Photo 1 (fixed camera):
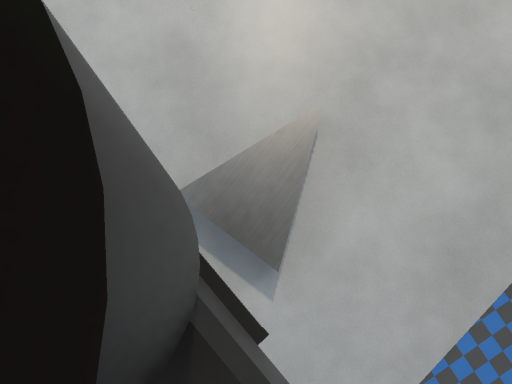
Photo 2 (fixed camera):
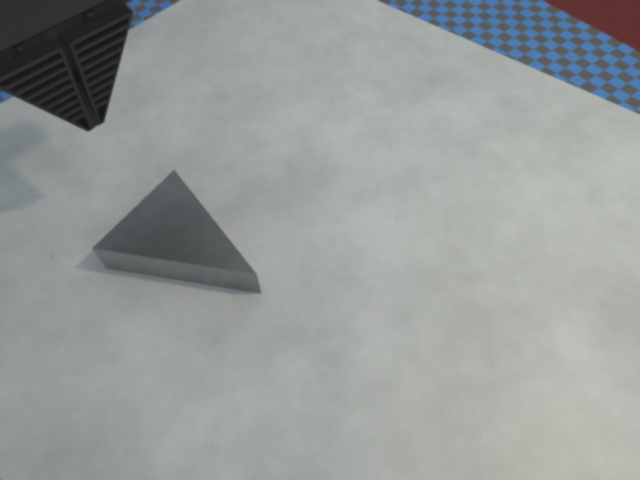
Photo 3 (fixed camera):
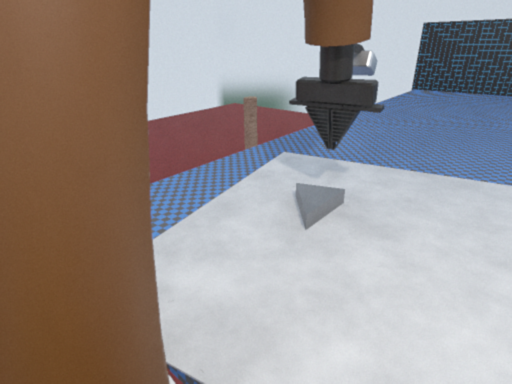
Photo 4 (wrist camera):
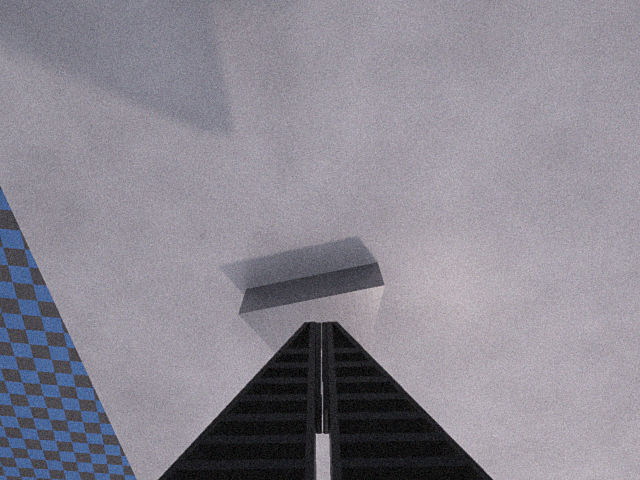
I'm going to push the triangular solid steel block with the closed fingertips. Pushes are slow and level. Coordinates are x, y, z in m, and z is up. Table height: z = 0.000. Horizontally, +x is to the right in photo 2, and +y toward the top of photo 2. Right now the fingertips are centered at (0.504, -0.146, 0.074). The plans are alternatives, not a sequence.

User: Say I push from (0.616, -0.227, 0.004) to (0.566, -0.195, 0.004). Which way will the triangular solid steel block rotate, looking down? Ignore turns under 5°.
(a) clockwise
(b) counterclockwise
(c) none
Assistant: c

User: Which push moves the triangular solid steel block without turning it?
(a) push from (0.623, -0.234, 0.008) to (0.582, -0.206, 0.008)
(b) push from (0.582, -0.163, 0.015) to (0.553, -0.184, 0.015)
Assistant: (a)

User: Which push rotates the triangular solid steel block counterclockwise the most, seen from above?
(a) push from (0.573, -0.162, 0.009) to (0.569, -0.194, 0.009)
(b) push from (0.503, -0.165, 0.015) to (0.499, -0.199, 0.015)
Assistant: (b)

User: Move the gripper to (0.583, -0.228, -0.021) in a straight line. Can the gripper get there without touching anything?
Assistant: No

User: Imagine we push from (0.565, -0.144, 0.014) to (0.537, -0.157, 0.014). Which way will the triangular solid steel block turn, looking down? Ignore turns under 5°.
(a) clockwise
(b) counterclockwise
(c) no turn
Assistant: b

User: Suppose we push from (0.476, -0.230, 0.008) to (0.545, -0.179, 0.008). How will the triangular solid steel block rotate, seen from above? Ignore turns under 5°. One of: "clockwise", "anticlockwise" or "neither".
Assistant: clockwise

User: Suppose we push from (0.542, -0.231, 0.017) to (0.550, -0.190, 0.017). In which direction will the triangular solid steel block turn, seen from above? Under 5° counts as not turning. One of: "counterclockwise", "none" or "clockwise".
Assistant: counterclockwise

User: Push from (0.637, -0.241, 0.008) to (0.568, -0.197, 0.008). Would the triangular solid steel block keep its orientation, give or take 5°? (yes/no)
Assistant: yes

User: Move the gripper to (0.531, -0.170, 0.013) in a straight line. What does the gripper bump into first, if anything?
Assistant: The triangular solid steel block
